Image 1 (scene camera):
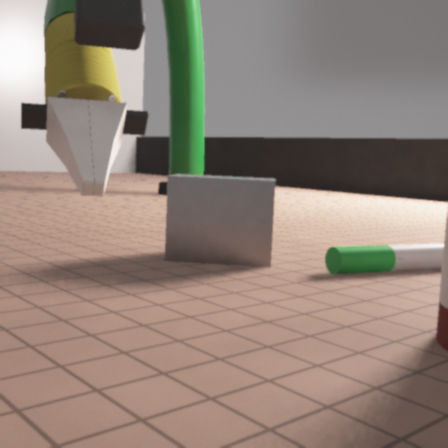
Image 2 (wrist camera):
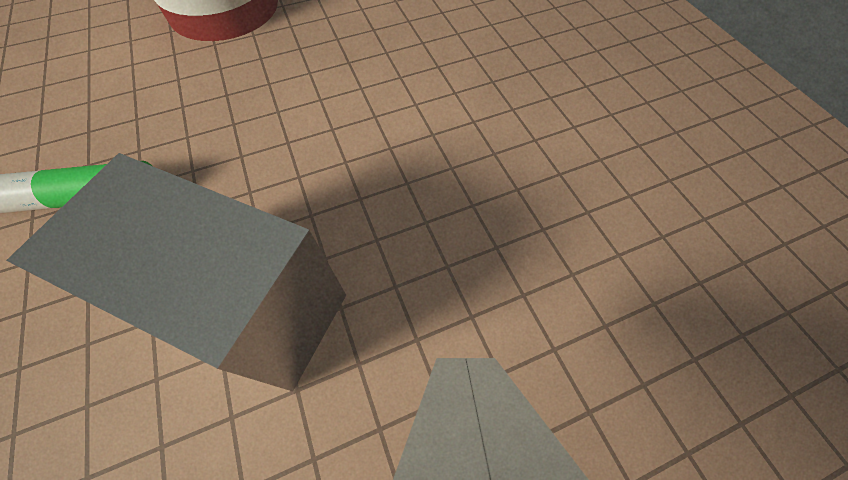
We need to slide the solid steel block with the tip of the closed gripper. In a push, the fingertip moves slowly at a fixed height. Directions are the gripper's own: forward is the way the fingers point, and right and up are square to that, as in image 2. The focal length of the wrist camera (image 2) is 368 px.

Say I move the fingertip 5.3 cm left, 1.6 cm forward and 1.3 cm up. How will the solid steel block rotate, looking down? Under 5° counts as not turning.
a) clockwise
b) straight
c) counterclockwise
b
